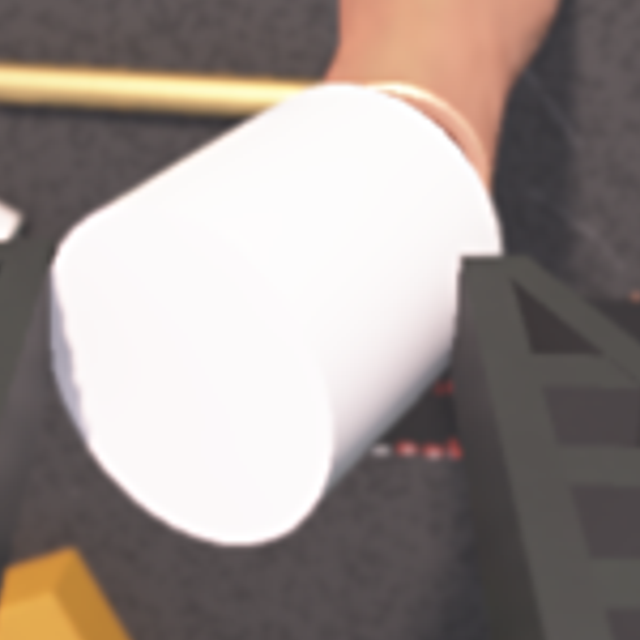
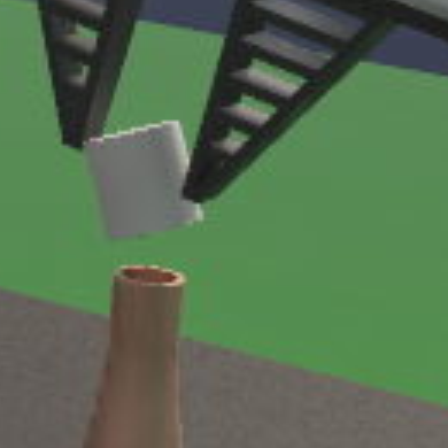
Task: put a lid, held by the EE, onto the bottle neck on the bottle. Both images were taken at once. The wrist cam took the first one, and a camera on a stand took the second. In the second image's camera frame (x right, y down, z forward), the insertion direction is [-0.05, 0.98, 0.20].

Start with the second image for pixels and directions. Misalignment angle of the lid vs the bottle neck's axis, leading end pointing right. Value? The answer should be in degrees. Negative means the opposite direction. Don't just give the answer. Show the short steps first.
Leading end at (154, 229)
20 mm back along its center line: (132, 140)
If it were straight, that would be at (163, 140)
The difference has a component of 30.4 px left
At about 4.7 px/mm, that's 30.4 / 4.7 = 6.5 mm
Its back end leans asin(6.5 / 20) = 19° that way, so its leading end points right
Answer: +19
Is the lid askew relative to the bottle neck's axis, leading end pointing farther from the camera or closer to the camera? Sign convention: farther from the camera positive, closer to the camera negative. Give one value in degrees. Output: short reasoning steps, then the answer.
If it were straight, the lid would be seen about 76° from end-on
It's seen about 87° from end-on
Its back end leans 87 - 76 = 11° farther from the camera, so its leading end points closer to the camera
Answer: -11
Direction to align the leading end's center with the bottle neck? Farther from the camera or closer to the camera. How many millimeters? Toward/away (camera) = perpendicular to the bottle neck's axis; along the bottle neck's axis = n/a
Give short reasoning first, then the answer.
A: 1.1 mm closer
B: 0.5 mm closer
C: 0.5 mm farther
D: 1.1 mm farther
The second image: leading end at (154, 229), bottle neck at (149, 275)
The first image: leading end at (367, 225), bottle neck at (390, 176)
Let g be the gap along the axis, d the offset away from the second image's camera, and s the offset to the right in the second image
s ≈ 0.3 mm
In the second image it looks 9.9 mm out along the axis: 0.97 g + 0.26 d = 9.9
In the first image it looks 3.8 mm out along the axis: 0.48 g - 0.69 d - 0.54 s = 3.8
Solving: g = 9.9 mm, d = 1.1 mm
Answer: A
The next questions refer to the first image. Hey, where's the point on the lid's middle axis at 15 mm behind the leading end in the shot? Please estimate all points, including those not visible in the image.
(246, 321)
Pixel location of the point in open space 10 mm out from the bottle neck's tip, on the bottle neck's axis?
(370, 242)
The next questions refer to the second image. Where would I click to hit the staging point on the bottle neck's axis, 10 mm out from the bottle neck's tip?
(153, 230)
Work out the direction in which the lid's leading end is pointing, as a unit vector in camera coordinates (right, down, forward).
[0.23, 0.97, -0.04]
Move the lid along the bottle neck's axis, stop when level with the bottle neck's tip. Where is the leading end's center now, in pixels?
(150, 273)
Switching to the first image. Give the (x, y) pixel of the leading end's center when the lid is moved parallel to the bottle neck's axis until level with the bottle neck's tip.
(387, 162)
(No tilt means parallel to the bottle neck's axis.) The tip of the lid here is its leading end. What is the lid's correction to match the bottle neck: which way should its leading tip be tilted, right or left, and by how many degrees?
Left, 21 degrees
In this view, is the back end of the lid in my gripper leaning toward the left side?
Yes
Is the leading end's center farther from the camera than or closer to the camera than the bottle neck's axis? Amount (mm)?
1.1 mm closer
